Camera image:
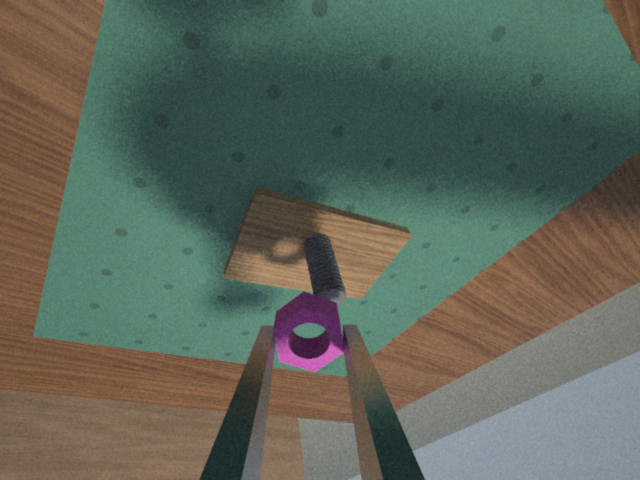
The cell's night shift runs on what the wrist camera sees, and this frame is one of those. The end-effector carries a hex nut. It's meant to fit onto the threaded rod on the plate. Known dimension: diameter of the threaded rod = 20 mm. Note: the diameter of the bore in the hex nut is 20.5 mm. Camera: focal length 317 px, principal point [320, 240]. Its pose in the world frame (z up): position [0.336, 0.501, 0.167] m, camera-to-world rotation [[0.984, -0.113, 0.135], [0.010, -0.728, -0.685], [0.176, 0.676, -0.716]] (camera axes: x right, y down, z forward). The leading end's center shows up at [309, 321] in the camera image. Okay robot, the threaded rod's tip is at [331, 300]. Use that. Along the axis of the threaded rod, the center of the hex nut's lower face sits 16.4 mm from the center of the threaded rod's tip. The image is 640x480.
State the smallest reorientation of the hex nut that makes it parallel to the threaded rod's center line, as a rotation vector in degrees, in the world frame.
[25, 7, 0]
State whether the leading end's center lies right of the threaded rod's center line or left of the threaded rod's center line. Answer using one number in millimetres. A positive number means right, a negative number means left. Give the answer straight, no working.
-14.7
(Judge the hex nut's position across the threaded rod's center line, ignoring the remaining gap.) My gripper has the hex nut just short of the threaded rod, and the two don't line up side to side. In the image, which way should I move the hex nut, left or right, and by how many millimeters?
Right, 14.7 mm
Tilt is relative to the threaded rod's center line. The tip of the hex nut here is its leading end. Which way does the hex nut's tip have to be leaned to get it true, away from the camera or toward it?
Toward
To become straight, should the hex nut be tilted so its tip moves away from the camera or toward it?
It should be tilted so its tip moves toward the camera.
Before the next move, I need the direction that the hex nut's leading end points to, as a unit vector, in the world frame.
[0.12, -0.42, -0.90]
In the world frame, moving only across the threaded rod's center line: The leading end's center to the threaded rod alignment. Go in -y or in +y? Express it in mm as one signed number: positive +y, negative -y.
-7.0
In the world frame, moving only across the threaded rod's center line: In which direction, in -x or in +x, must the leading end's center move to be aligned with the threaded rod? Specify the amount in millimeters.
15.7 mm +x
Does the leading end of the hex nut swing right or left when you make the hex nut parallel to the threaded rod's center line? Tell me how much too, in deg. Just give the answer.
3.8° left
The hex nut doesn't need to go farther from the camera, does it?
Yes, it does.
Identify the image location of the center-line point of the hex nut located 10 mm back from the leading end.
[309, 332]
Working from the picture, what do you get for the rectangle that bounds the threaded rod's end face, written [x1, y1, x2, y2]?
[316, 290, 345, 309]
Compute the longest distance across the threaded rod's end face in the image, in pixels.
30
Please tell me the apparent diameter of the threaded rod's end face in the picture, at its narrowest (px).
18
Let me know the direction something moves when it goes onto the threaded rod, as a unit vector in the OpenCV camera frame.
[-0.18, -0.68, 0.72]
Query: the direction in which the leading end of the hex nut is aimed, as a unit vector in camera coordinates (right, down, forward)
[-0.04, -0.31, 0.95]
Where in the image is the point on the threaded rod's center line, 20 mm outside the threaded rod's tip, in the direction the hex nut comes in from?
[338, 330]
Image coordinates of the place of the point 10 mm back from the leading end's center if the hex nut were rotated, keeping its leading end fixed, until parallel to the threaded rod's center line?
[311, 338]
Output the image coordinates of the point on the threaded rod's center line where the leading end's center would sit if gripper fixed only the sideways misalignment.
[337, 324]
